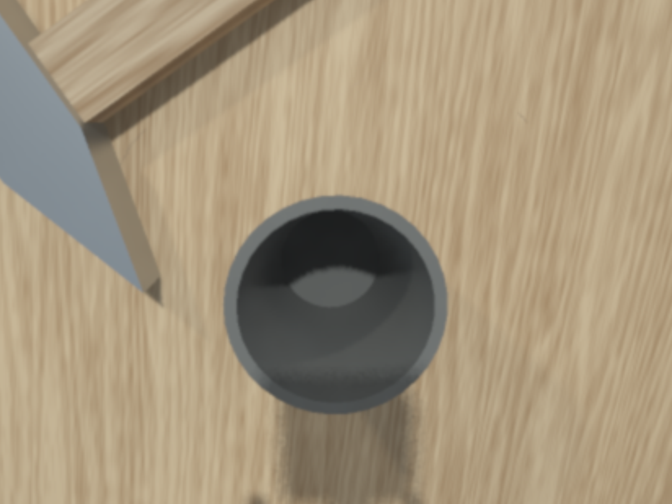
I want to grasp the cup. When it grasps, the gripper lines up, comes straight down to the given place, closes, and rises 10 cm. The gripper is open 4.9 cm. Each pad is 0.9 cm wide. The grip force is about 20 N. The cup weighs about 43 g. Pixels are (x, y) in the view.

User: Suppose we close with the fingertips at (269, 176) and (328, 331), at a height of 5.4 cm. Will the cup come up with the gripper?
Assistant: Yes.
